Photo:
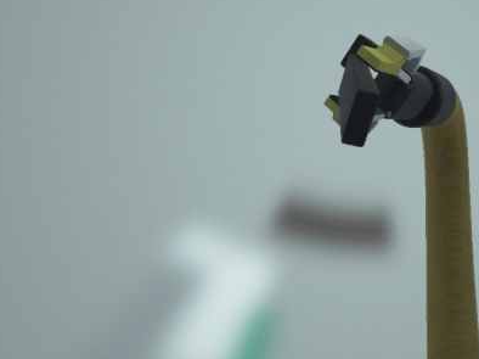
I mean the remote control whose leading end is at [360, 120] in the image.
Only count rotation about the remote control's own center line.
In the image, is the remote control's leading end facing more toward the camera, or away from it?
toward

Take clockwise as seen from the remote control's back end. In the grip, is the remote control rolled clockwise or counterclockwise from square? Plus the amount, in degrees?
clockwise, 16°
